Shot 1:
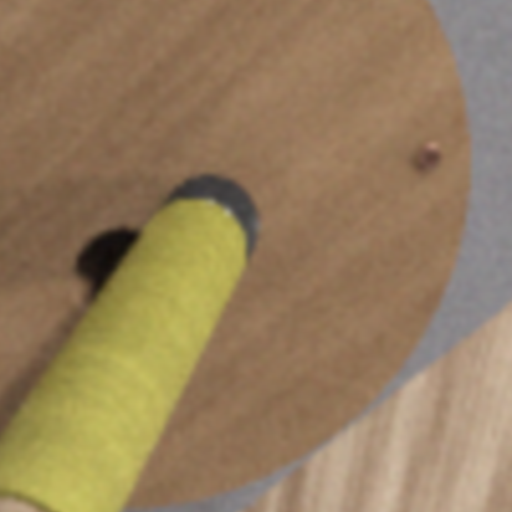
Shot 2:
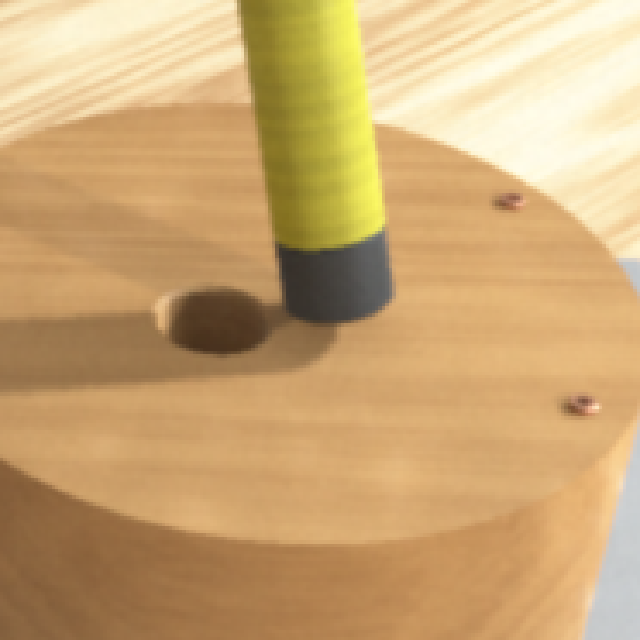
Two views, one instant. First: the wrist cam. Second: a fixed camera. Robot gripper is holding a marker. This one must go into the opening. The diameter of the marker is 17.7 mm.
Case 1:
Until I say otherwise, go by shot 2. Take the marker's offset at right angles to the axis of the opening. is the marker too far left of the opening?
no

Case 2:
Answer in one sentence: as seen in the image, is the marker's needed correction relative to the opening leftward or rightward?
Its needed correction is leftward.

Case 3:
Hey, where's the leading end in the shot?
(339, 304)

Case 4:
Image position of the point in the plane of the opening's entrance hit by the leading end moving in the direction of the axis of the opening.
(336, 327)

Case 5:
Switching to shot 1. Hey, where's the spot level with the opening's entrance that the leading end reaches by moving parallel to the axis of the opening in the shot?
(209, 212)

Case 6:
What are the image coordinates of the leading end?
(211, 221)

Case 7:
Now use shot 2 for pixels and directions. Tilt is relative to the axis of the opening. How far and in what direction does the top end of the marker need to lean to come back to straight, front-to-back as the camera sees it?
11° toward the camera

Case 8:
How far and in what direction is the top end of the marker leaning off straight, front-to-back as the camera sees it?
11° away from the camera

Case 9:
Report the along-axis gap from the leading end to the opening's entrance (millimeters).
4.7

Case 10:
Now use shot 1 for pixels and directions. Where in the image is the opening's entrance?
(122, 277)

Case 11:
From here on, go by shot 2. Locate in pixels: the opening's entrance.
(213, 319)

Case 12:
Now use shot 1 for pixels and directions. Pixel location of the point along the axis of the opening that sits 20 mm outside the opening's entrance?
(129, 324)

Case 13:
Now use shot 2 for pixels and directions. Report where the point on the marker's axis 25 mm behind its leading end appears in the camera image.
(318, 161)

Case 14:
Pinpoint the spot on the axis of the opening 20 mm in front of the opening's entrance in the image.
(224, 217)

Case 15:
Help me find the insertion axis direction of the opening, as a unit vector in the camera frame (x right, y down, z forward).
[0.02, 0.81, 0.58]

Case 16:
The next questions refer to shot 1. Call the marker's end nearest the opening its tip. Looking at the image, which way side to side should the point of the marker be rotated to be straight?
Left

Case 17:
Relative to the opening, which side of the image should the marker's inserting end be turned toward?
Left
